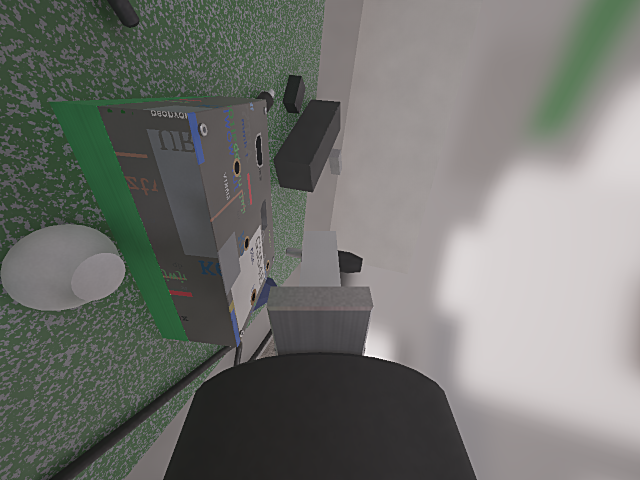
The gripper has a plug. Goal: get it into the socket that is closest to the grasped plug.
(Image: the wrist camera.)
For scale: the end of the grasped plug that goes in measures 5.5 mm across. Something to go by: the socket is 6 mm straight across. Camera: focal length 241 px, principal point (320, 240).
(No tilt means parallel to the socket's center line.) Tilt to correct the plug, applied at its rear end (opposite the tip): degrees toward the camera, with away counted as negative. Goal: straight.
-9°
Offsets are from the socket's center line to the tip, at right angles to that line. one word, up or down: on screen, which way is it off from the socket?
down
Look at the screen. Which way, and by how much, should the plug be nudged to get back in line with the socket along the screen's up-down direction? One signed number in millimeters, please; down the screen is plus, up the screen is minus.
-2 mm
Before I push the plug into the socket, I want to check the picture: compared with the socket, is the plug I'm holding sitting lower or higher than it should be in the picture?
lower
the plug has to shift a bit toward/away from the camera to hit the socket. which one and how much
toward, 7 mm
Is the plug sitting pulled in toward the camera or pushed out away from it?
Pushed out away from the camera, 7 mm.
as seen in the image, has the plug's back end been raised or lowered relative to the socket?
it's been lowered.
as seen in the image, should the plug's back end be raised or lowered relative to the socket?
it should be raised.
